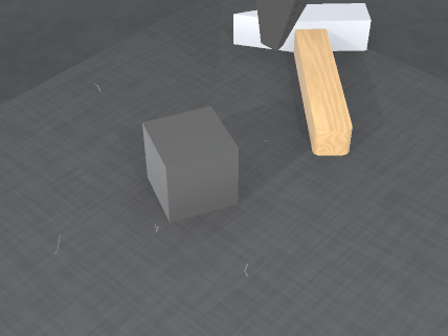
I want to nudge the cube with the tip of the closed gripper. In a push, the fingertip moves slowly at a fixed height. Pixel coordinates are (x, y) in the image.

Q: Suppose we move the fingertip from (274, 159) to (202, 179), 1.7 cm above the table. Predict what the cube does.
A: It slides, and turns clockwise by about 35° (seen from above).
